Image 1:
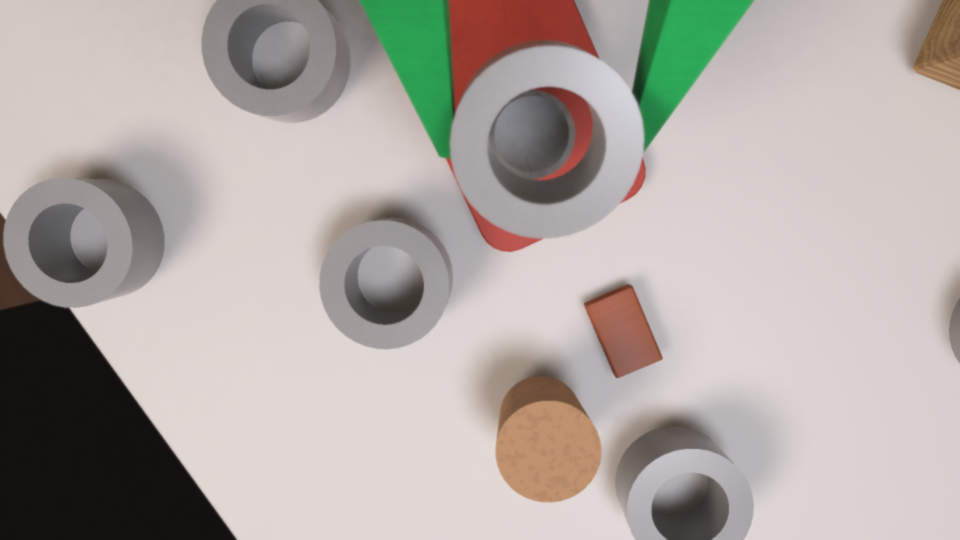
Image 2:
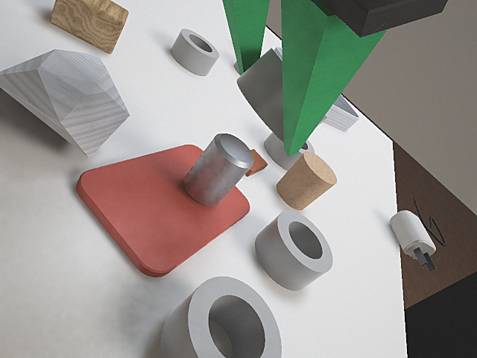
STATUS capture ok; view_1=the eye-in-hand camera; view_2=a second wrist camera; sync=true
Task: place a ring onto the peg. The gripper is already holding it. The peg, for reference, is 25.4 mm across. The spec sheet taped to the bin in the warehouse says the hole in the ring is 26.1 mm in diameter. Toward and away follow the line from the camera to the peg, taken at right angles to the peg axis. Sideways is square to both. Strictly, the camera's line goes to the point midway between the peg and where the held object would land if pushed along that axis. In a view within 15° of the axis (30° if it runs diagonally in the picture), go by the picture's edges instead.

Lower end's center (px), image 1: (540, 129)
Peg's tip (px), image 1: (531, 134)
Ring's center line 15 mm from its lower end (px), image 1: (544, 141)
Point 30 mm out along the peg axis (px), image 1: (539, 123)
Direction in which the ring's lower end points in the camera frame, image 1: [0.02, -0.38, 0.93]
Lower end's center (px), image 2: (264, 113)
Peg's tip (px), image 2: (236, 147)
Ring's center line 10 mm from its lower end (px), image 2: (280, 99)
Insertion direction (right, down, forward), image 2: [-0.57, 0.64, 0.51]
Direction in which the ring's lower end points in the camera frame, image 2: [-0.74, 0.59, 0.31]
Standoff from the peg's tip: 24 mm
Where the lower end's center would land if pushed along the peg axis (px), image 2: (237, 146)
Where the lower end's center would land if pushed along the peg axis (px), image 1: (534, 137)
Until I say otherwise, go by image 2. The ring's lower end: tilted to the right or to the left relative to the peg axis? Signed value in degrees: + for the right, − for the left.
-10
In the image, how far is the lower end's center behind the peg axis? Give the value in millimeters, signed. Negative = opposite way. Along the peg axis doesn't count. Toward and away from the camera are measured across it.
1
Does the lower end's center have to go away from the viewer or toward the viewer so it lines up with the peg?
Toward
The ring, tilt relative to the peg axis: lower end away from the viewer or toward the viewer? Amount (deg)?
12° toward
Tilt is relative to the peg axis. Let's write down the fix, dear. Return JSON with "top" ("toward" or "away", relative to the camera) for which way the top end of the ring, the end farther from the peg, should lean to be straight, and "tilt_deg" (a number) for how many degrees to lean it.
{"top": "toward", "tilt_deg": 12}
